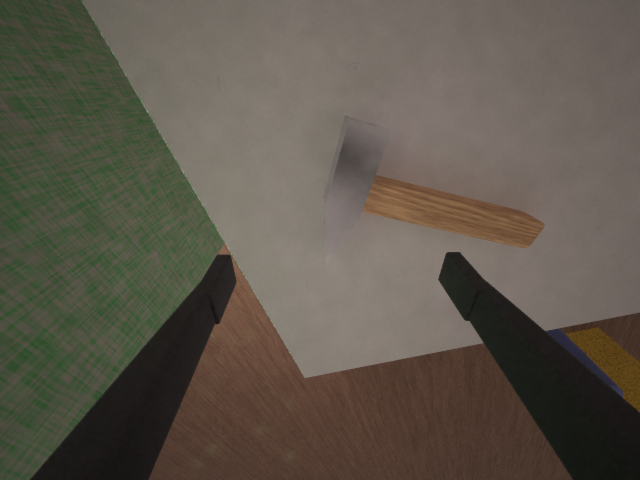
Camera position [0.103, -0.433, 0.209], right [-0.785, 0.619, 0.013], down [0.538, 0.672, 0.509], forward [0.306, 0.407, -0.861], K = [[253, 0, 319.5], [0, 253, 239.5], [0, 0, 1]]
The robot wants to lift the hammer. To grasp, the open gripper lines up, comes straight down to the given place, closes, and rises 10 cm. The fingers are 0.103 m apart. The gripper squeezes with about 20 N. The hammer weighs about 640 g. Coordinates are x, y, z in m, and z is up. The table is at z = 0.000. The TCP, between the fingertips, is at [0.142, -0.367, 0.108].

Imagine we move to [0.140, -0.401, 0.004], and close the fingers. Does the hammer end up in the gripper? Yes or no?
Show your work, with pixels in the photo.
Open fingertips: [239, 162] and [369, 160]
Their height above the table: 0.004 m
Way in: a finger hits the hammer at [378, 157].
Answer: No

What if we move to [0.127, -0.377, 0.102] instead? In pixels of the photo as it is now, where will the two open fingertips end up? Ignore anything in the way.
[244, 234] and [457, 231]

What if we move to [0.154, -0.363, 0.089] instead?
[234, 264] and [411, 262]
